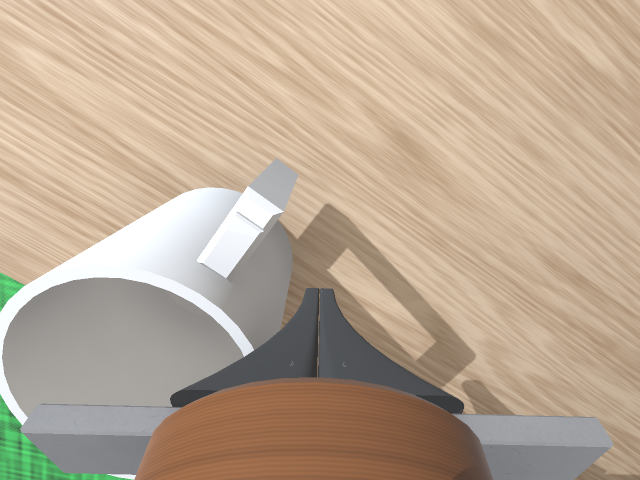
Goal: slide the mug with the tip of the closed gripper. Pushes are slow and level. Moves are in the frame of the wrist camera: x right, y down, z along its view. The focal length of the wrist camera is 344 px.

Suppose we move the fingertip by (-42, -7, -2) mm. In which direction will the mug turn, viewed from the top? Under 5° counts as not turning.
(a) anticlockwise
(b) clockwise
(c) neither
a
